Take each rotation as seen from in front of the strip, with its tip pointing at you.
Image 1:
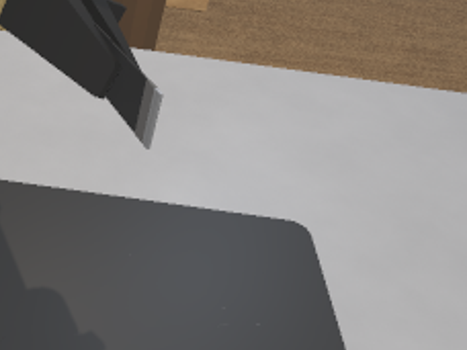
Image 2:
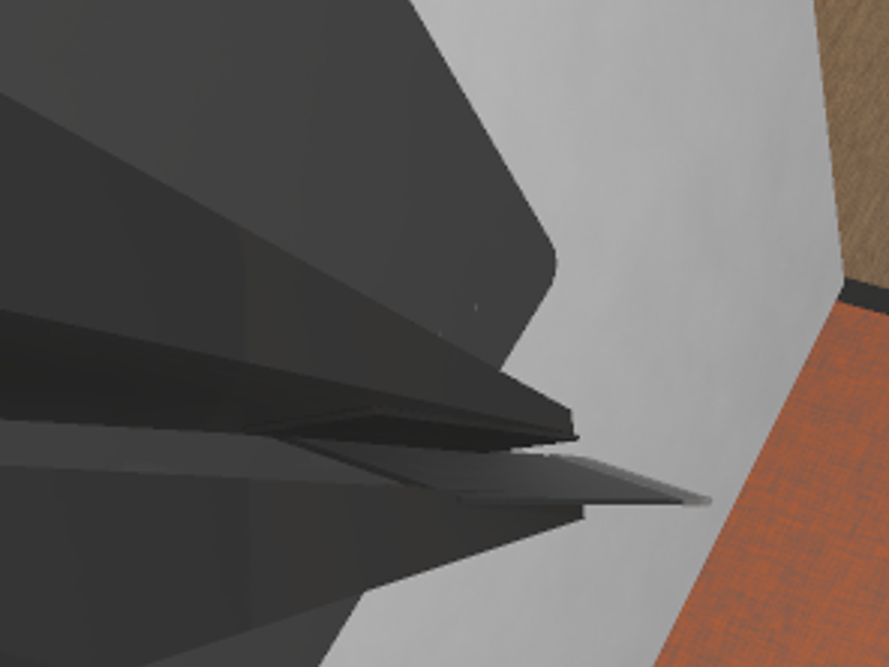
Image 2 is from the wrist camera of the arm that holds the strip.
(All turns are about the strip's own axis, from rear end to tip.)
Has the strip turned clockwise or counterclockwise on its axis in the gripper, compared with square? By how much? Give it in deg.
Counterclockwise, 23°
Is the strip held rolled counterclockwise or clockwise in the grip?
Counterclockwise
